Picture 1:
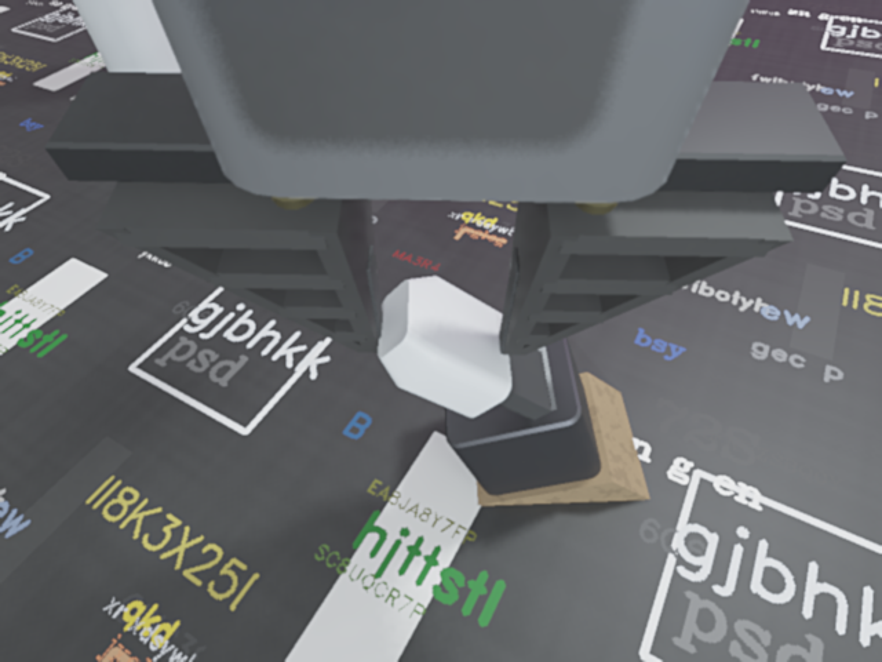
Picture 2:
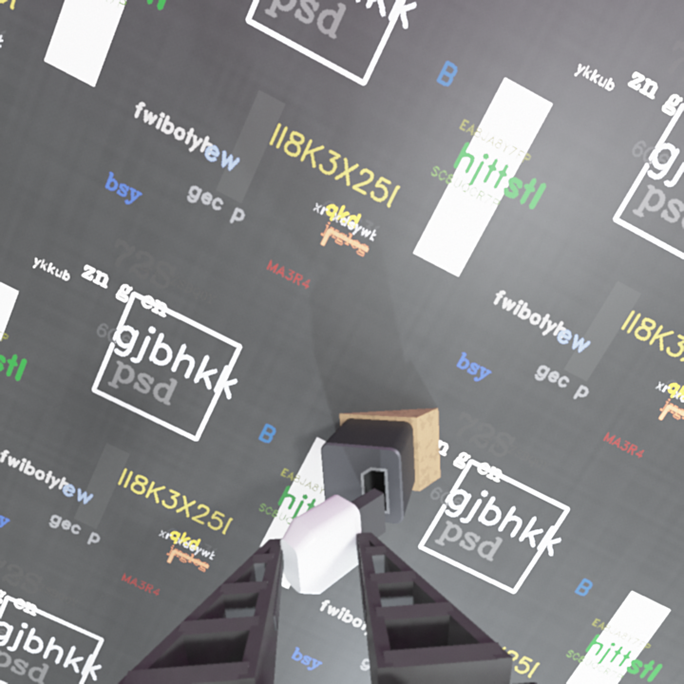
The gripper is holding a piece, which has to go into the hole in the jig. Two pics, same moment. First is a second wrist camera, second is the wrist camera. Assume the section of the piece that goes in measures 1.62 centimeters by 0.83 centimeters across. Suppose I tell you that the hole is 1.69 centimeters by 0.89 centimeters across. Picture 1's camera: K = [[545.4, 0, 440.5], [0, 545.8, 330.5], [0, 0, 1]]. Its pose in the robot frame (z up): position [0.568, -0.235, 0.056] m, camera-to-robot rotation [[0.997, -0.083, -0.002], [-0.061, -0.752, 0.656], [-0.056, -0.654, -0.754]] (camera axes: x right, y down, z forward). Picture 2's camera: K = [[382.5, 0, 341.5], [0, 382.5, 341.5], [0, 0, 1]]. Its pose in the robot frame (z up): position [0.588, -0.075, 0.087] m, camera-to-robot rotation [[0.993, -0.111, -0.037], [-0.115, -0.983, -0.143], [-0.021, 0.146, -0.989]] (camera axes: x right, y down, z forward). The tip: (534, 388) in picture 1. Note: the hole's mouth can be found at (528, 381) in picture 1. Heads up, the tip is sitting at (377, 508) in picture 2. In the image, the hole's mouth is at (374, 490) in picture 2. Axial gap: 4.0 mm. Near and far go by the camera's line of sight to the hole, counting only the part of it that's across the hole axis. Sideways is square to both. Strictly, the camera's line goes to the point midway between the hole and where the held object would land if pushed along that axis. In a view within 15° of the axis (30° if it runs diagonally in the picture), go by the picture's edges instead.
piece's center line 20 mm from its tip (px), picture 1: (471, 357)
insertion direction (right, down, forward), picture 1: [0.37, 0.61, 0.71]
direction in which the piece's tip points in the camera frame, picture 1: [0.77, 0.39, 0.51]
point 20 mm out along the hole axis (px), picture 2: (360, 519)
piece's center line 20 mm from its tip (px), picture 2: (339, 533)
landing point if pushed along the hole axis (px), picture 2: (379, 502)
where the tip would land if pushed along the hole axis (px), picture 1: (538, 397)
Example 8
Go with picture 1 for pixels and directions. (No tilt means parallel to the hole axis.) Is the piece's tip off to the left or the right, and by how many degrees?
The right, 28°
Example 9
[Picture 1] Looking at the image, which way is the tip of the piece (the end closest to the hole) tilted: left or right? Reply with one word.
right
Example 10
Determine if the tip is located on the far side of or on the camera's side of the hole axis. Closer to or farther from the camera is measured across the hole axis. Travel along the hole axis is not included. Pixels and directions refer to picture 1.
camera's side
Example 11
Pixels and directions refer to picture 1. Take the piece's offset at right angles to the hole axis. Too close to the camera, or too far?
Too close.
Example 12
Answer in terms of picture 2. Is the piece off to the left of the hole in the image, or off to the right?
It's off to the right.
